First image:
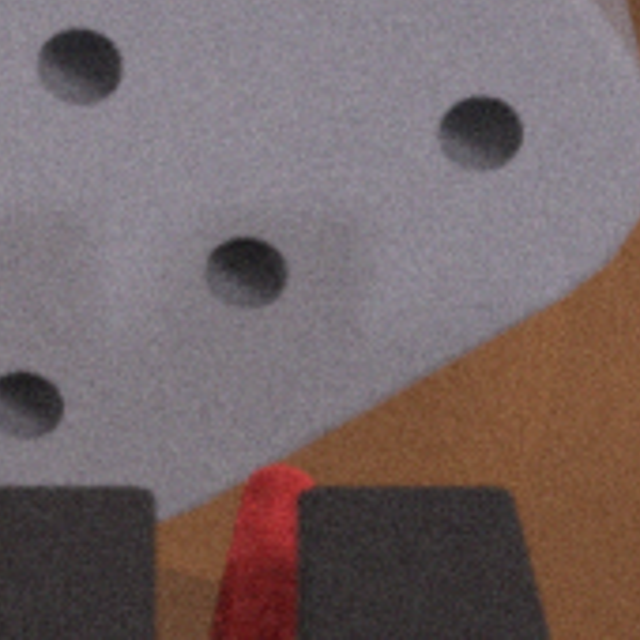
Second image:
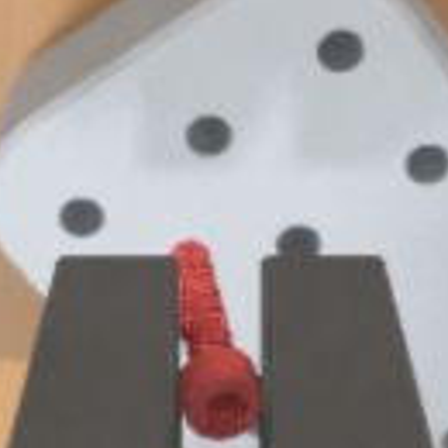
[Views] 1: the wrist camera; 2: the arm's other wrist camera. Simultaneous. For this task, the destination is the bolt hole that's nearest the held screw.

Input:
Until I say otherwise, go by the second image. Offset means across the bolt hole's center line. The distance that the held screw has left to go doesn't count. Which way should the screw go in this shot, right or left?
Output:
It should go right.
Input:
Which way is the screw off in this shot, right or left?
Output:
It's off to the left.
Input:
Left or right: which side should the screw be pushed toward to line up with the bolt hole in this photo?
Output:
right
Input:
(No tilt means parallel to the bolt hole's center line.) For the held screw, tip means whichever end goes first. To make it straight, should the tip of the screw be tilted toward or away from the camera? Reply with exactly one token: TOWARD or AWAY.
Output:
TOWARD
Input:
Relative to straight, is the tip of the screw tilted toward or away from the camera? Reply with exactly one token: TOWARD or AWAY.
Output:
AWAY
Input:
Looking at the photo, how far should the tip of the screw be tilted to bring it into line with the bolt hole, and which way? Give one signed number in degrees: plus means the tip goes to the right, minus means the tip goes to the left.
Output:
7°
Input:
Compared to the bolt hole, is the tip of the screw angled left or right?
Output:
Left.
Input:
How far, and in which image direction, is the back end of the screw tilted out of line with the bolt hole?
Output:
7° to the right
